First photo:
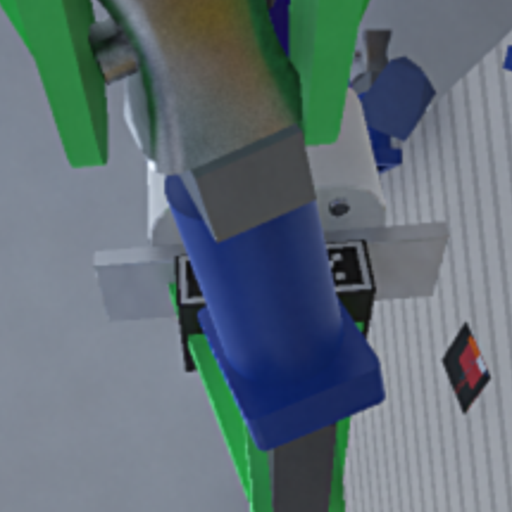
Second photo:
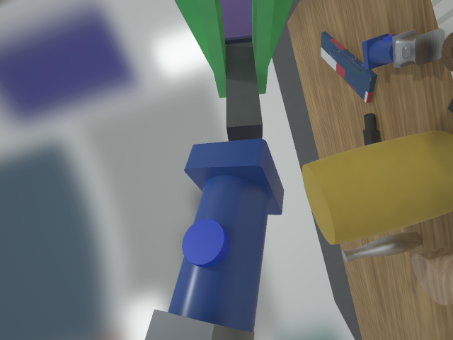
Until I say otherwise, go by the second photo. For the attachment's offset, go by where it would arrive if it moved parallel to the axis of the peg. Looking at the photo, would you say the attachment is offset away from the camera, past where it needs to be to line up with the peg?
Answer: Yes
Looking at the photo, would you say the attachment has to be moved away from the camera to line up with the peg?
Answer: No
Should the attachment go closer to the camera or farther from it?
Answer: Closer
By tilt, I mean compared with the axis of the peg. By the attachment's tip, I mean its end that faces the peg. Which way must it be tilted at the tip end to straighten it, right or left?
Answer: left
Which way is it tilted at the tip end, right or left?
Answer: right
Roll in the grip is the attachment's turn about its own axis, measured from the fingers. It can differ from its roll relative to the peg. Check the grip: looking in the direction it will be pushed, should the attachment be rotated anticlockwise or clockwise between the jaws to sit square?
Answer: It should be rotated clockwise between the jaws.
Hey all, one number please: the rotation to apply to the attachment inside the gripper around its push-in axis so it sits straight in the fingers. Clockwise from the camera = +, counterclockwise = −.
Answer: 15°
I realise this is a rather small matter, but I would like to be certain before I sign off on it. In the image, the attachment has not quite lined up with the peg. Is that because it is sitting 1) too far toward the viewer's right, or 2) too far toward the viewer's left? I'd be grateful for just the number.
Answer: 2
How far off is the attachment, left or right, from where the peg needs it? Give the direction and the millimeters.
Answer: 1.8 mm left
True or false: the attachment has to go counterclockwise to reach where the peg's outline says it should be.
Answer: False.
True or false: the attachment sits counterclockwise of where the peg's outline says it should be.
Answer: True.
